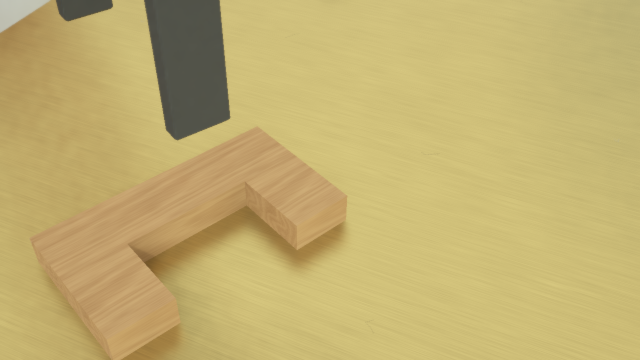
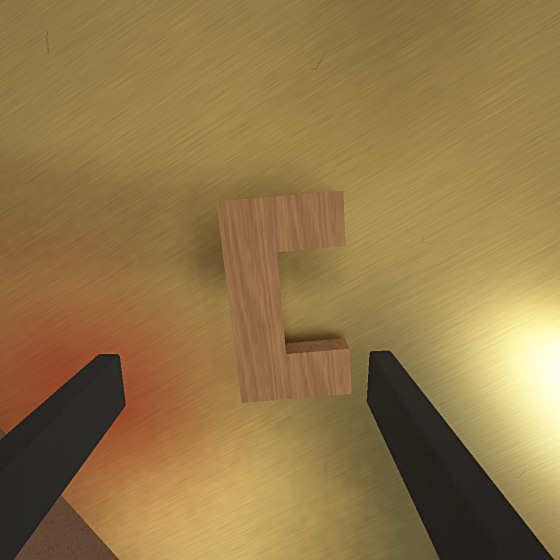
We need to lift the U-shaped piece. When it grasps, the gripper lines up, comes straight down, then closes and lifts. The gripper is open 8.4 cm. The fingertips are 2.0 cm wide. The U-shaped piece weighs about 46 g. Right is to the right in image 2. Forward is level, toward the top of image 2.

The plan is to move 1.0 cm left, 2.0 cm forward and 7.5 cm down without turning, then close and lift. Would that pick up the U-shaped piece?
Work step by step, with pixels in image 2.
Open fingertips: (161, 275) and (313, 274)
Their height above the table: 0.6 cm
Way in: clear.
The fingers overlap it by 0.8 cm from their tips.
Width at the pads: 3.0 cm
Once gripped, the pads press on it head-on.
Weight: about 46 g
Center of mass: (278, 301), 2.0 cm horizontally from the middle of where it's gripped
The pads can hold that.
Answer: Yes.

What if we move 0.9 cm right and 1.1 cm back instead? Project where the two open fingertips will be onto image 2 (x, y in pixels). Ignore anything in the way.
(154, 407) and (391, 403)

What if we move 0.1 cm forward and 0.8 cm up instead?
(112, 389) and (374, 386)

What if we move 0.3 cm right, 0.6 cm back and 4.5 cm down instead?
(173, 342) and (347, 340)

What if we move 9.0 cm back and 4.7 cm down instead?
(179, 483) and (333, 480)
